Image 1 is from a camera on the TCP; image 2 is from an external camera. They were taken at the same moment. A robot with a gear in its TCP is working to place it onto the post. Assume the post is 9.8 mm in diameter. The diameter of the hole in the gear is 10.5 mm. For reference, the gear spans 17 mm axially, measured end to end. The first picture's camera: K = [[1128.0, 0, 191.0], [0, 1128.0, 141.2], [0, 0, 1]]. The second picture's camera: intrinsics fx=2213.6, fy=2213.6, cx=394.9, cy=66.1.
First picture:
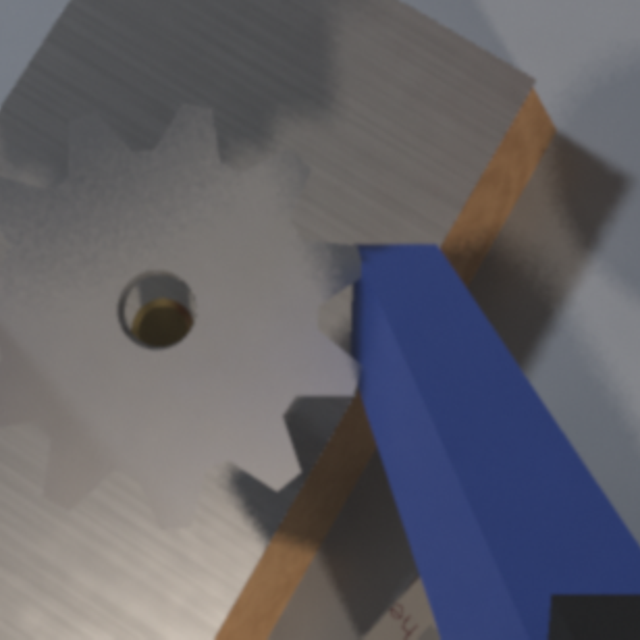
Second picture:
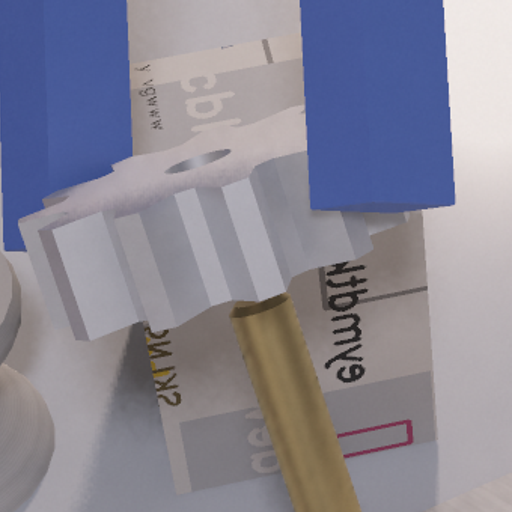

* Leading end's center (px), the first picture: (160, 310)
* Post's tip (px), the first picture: (162, 330)
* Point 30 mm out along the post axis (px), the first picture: (156, 333)
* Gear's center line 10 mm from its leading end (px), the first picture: (158, 310)
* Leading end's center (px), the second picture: (232, 266)
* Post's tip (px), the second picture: (257, 298)
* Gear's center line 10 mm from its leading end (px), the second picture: (212, 204)
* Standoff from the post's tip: 6.2 mm
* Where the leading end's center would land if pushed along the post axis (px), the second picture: (245, 305)
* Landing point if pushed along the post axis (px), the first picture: (161, 311)
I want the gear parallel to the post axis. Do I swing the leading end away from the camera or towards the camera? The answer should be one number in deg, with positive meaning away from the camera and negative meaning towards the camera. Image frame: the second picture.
0
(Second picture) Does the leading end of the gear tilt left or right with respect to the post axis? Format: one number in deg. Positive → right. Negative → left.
0
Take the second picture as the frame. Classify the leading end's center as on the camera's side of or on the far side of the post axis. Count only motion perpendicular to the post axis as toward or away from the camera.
Camera's side
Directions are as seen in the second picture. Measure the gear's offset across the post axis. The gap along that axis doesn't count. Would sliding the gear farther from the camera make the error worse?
No
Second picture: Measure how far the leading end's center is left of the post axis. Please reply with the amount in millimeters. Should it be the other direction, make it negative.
2.0
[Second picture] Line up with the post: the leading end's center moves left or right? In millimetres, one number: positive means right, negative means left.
2.0
